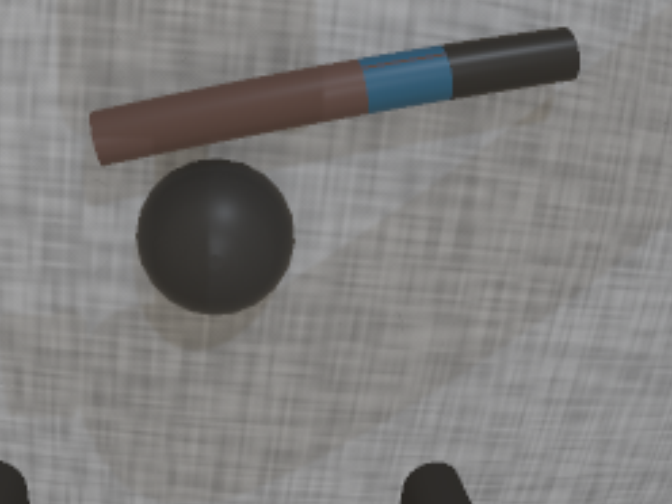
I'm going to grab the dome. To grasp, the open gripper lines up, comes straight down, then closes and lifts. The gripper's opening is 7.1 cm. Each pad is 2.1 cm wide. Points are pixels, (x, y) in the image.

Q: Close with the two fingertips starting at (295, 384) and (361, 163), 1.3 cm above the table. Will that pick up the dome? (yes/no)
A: no
